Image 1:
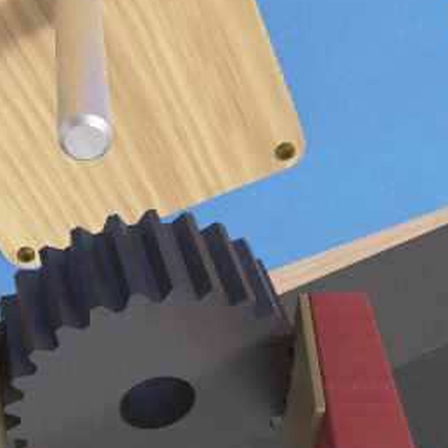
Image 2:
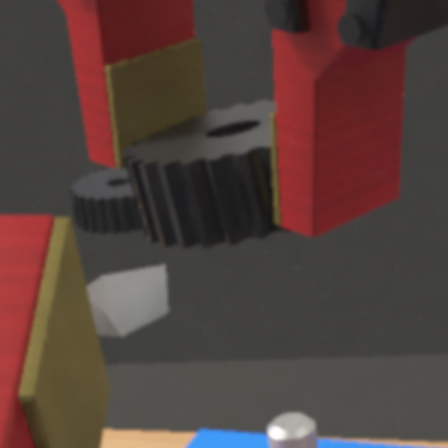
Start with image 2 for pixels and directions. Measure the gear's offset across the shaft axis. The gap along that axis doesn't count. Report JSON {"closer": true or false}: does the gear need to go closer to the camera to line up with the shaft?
{"closer": true}

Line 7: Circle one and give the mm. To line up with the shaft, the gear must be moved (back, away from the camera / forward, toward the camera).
Forward, toward the camera, 5.6 mm

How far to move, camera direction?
5.6 mm toward the camera.

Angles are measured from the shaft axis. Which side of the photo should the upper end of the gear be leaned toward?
The right.

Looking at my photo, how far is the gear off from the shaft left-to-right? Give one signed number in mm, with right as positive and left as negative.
-2.2 mm

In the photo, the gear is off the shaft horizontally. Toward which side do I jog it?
The right side

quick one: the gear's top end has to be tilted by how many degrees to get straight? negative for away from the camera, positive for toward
+5°

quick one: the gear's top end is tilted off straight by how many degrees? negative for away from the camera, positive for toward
-5°

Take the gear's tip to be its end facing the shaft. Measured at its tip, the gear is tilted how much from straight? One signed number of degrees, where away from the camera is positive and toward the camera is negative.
-5°
